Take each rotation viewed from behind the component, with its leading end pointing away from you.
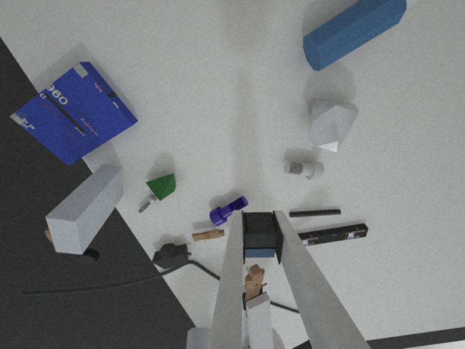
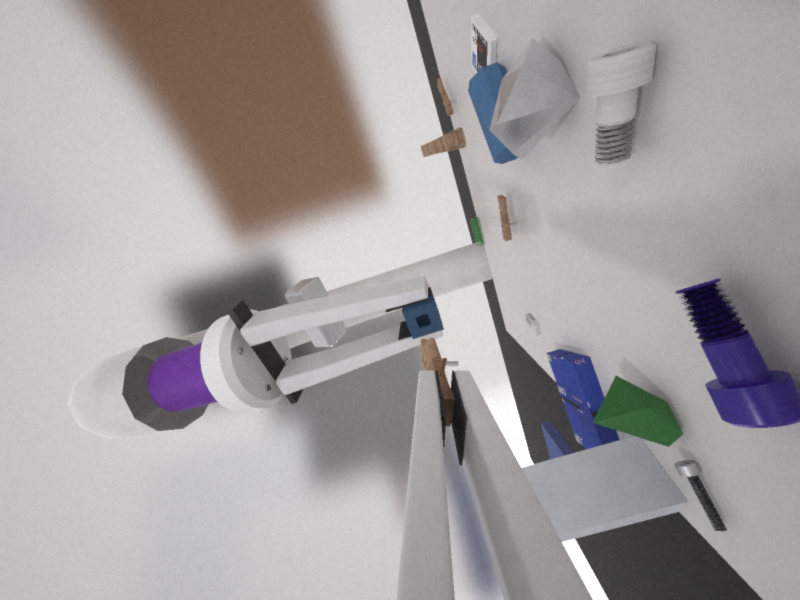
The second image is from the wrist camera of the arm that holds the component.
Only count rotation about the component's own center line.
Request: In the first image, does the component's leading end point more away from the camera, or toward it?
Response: toward
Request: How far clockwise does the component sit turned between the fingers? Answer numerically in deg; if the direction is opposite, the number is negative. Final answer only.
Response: 5.7
